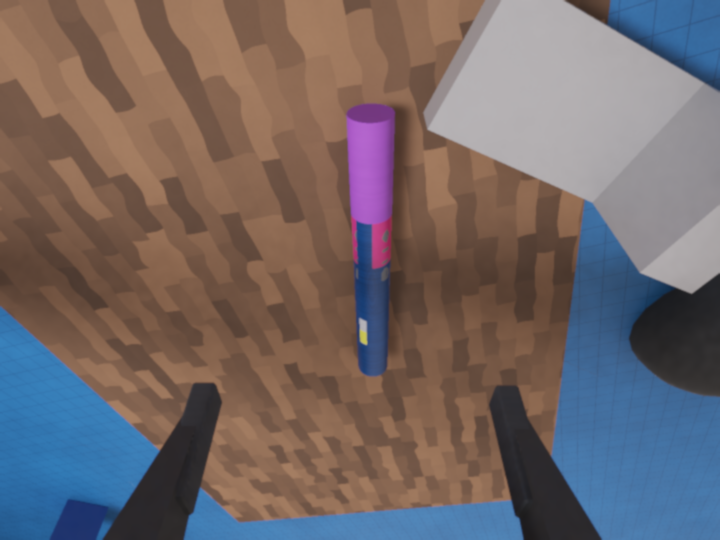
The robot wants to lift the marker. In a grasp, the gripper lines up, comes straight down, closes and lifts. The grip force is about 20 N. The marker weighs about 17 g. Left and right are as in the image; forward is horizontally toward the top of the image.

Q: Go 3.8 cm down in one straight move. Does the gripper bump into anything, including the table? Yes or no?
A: No
